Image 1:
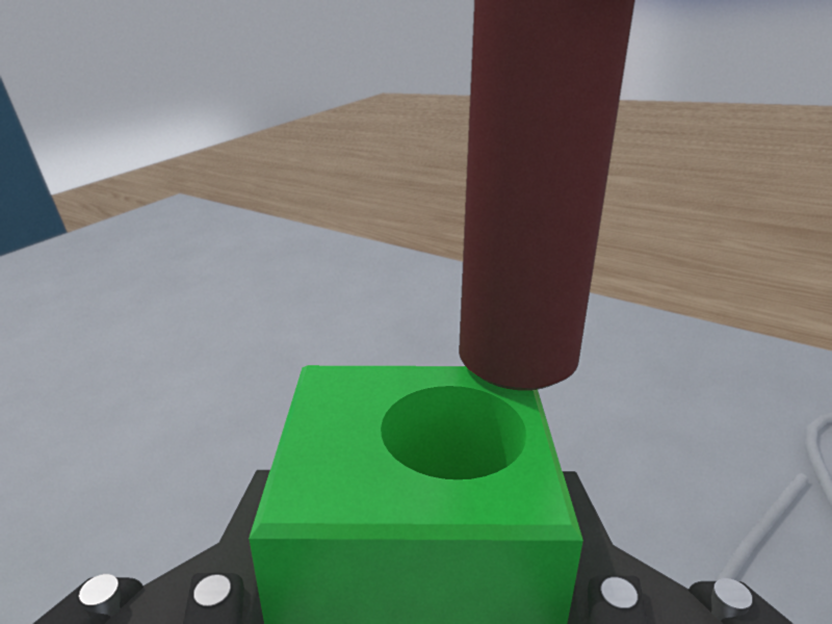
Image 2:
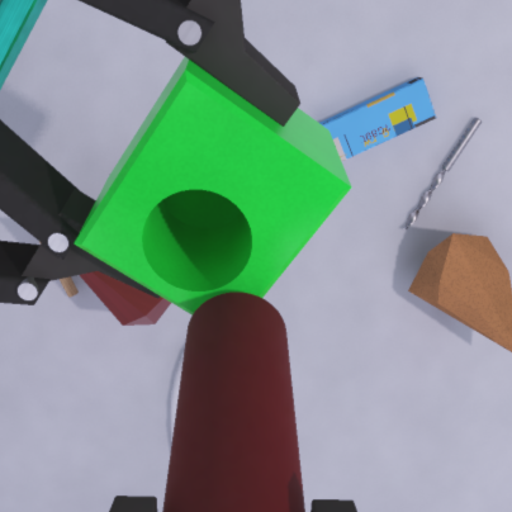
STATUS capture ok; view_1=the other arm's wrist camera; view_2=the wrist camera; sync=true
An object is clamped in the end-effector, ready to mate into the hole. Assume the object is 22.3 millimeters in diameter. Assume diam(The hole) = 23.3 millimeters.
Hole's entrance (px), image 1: [453, 427]
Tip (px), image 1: [517, 362]
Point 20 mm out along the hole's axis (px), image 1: [457, 318]
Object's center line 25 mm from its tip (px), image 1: [529, 237]
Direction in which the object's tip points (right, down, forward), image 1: [0.00, 0.88, 0.47]
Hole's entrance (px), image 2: [197, 242]
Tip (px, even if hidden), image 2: [236, 332]
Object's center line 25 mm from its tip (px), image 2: [235, 396]
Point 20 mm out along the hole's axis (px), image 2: [191, 284]
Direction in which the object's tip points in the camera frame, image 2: [0.02, -0.48, 0.88]
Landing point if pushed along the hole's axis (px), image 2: [236, 331]
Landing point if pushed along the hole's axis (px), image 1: [517, 362]
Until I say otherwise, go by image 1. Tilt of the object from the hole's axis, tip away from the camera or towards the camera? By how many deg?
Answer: 0 deg
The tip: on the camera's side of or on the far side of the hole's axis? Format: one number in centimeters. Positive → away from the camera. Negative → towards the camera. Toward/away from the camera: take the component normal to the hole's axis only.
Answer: 2.1
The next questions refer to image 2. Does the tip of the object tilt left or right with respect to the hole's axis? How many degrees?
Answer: 0 deg
